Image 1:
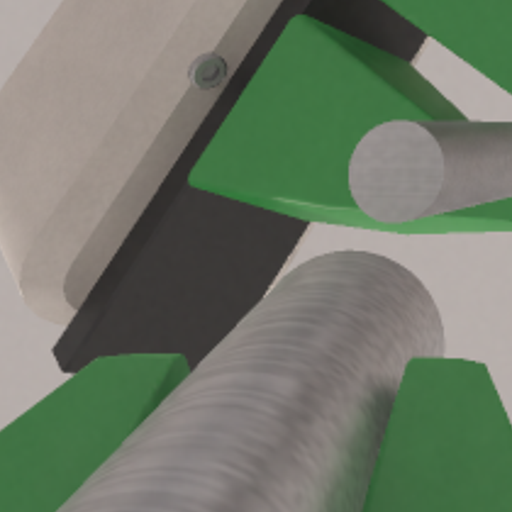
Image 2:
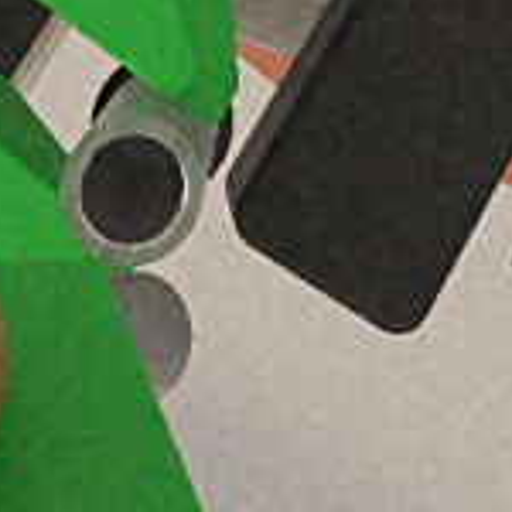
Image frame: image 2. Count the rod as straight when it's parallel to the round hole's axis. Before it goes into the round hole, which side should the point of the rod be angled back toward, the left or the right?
It should be angled back toward the left.
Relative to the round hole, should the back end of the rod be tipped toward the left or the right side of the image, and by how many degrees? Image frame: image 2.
Toward the right side, 6 degrees
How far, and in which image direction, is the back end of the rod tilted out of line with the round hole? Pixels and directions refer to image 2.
6° to the left
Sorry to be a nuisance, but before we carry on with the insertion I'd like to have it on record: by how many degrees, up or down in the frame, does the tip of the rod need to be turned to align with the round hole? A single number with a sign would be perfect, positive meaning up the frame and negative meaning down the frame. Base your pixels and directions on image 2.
+12°
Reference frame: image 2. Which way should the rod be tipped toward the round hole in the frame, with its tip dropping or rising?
rising
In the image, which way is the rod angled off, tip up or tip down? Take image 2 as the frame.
Tip down
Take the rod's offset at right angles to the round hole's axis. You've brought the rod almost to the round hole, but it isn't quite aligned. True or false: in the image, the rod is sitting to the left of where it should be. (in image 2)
False
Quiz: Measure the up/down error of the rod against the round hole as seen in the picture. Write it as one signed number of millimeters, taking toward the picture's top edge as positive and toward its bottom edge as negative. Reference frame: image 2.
-4.5 mm
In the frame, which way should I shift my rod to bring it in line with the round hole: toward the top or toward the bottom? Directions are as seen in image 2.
top
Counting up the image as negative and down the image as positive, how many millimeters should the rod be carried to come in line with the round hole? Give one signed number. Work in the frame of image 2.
-4.5 mm
